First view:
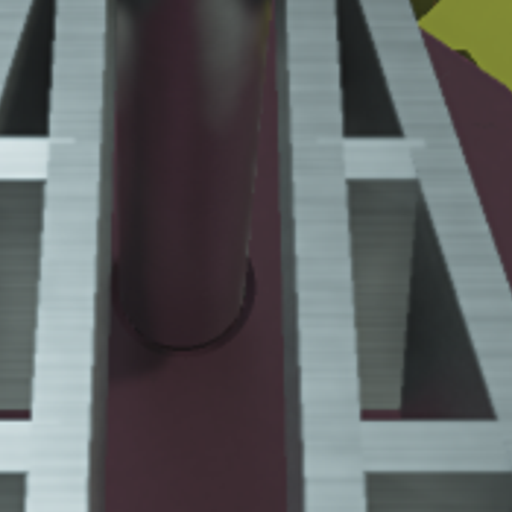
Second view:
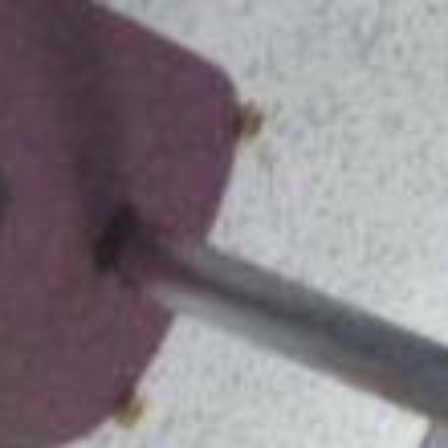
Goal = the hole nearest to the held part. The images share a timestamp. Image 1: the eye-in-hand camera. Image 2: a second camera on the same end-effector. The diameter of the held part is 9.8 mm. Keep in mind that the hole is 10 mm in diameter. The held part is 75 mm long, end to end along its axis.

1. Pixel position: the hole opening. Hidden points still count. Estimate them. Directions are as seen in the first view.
(183, 286)

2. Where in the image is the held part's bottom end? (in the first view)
(181, 291)

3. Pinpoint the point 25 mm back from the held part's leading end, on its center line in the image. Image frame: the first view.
(186, 166)

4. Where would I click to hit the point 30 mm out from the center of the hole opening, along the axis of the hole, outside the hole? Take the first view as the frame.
(181, 148)

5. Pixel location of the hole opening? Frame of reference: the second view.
(118, 239)

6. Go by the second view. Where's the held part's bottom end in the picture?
(129, 250)

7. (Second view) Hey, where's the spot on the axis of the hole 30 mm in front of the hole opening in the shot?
(328, 331)

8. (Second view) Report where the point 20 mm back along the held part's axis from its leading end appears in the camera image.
(272, 311)

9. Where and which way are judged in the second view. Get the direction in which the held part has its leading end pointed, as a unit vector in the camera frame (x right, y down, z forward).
[-0.92, -0.39, 0.05]

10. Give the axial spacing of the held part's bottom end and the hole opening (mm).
2.4

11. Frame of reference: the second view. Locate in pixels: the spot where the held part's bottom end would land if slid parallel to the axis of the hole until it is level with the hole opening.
(113, 243)

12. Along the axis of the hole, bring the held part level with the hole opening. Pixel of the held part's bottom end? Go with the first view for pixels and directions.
(181, 301)

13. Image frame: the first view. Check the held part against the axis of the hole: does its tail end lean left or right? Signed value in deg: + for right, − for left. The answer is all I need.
1

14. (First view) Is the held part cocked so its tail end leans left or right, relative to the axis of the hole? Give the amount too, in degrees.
1° right

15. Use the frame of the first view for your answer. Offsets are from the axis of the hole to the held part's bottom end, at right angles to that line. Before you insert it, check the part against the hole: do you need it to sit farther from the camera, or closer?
Farther

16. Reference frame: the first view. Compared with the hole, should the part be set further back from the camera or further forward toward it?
Further back

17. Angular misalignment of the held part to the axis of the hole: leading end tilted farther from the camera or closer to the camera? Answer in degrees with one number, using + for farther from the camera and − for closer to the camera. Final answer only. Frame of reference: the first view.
-2

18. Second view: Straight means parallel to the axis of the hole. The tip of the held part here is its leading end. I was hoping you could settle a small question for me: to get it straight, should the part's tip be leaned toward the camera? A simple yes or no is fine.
No

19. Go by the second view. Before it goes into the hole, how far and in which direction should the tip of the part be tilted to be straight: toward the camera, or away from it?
2° away from the camera
